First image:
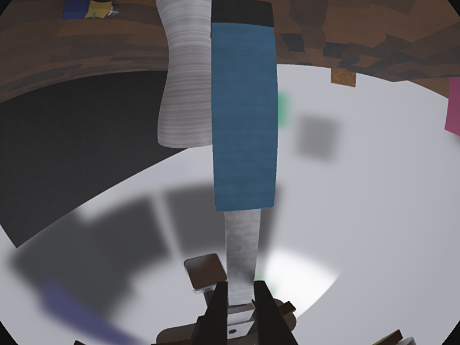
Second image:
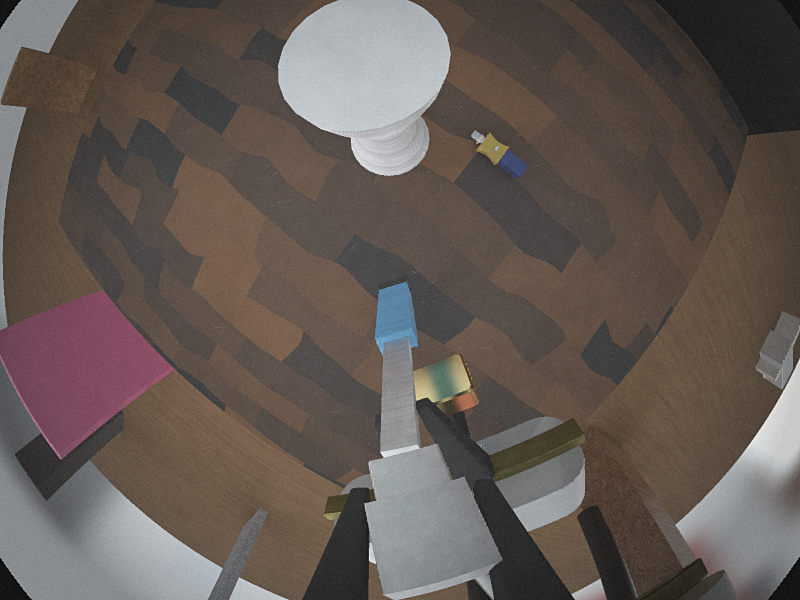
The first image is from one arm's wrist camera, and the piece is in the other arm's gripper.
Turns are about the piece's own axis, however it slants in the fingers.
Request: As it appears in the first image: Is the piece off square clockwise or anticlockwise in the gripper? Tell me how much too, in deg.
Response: clockwise, 7 deg

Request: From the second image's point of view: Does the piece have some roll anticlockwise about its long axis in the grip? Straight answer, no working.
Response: yes

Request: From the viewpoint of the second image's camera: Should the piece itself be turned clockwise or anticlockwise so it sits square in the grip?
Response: clockwise
